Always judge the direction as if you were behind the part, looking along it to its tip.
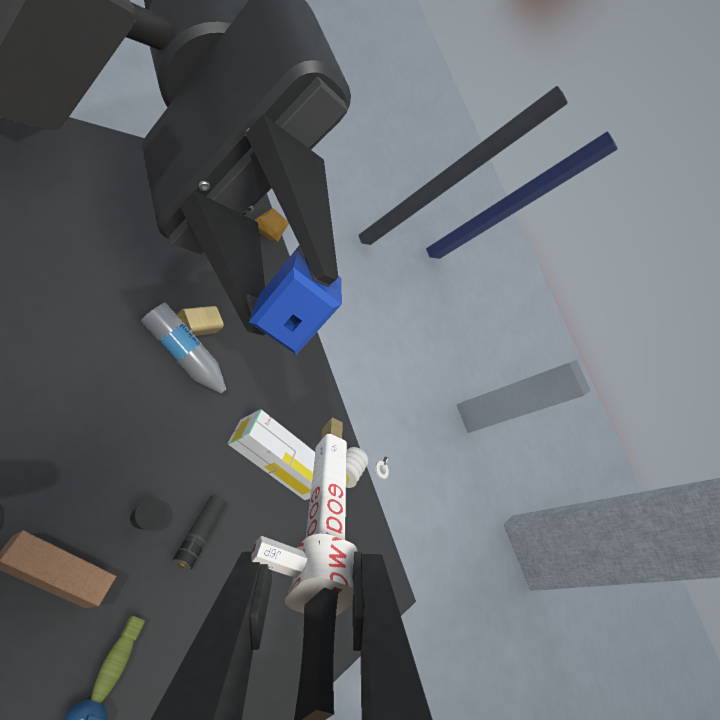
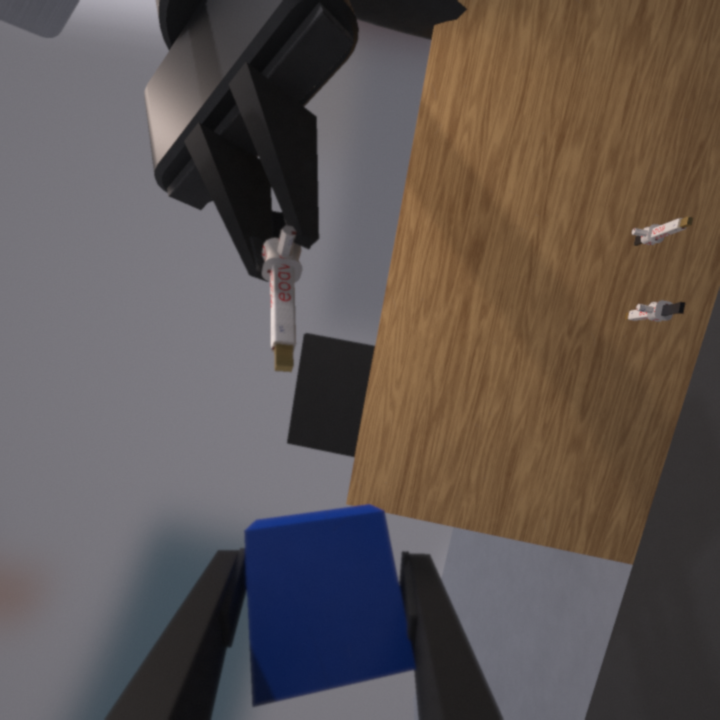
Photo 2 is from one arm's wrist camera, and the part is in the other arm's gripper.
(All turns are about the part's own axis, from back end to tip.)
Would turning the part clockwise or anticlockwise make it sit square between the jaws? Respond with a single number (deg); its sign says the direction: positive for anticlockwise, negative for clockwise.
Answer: 30.1
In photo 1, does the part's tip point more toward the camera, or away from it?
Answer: away
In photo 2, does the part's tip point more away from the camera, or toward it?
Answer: toward
